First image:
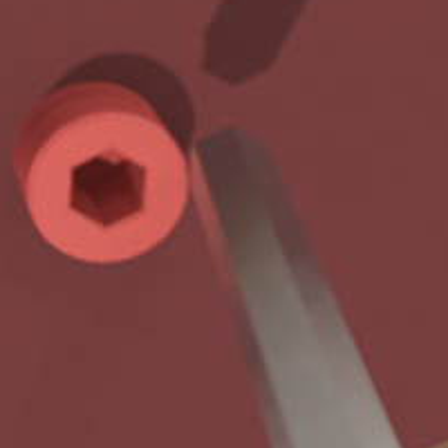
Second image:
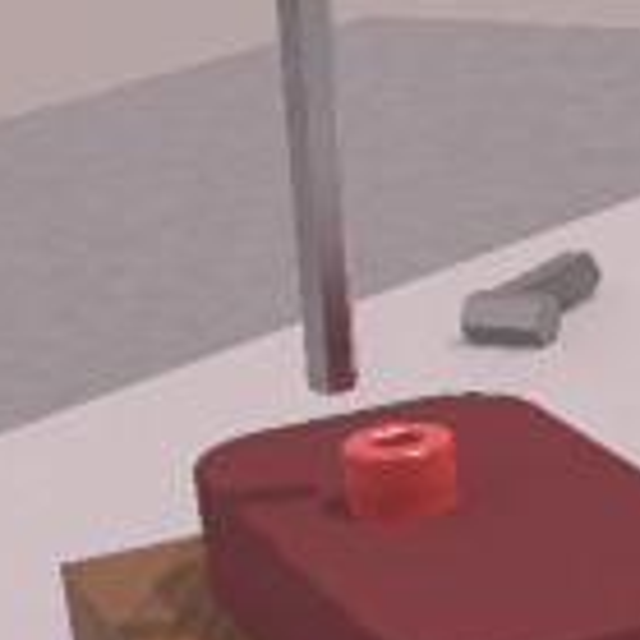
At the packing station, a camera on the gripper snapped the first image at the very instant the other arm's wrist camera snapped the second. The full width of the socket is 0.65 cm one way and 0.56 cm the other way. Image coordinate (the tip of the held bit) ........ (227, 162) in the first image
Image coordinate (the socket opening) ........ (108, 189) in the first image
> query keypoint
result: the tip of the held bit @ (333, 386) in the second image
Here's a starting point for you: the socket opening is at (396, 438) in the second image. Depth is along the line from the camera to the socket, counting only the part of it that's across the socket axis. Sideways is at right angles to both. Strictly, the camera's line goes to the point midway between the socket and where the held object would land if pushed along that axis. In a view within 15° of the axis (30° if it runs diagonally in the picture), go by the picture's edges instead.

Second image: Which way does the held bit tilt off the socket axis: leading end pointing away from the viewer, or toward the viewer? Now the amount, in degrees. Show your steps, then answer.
If it were straight, the held bit would be seen about 74° from end-on
It's seen about 67° from end-on
Its rear end leans 74 - 67 = 7° toward the viewer, so its leading end points away from the viewer
Answer: away, 7°
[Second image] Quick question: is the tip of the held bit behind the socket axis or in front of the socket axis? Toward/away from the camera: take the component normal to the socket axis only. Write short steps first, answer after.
The second image: leading end at (333, 386), socket at (396, 438)
The first image: leading end at (227, 162), socket at (108, 189)
Let g be the gap along the axis, d the offset away from the second image's camera, and s the offset to the right in the second image
s ≈ -6.3 mm
In the second image it looks 6.4 mm out along the axis: 0.96 g + 0.29 d = 6.4
In the first image it looks 8.4 mm across the axis (right is positive): 0.68 d - 0.74 s = 8.4
Solving: g = 5.0 mm, d = 5.5 mm
Answer: behind
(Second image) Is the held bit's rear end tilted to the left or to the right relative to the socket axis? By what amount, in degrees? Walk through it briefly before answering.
Leading end at (333, 386)
30 mm back along its center line: (313, 112)
If it were straight, that would be at (301, 104)
The difference has a component of 10.9 px to the right
At about 9.55 px/mm, that's 10.9 / 9.55 = 1.1 mm
Its rear end leans asin(1.1 / 30) = 2° that way, so its leading end points to the left
Answer: right, 2°
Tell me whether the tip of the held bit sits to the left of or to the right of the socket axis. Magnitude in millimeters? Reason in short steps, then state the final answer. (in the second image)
Leading end at (333, 386), socket at (396, 438)
Gap along the axis ≈ 5.0 mm
Pushed straight in, it lands at (338, 430)
Its miss has a component of 56.7 px to the left
Scale that way ≈ 9.04 px/mm
Offset = 56.7 / 9.04 = 6.3 mm
Answer: left, 6.3 mm
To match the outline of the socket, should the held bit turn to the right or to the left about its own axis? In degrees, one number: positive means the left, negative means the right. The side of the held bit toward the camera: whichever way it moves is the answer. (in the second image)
1
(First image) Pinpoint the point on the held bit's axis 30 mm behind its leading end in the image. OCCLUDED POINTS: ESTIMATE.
(299, 354)
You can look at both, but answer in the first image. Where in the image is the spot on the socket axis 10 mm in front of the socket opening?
(137, 244)
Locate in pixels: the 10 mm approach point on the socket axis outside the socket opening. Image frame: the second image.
(387, 348)
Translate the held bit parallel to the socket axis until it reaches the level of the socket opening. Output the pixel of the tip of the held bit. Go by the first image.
(210, 138)
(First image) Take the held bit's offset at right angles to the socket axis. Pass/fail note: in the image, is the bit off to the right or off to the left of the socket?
Off to the right
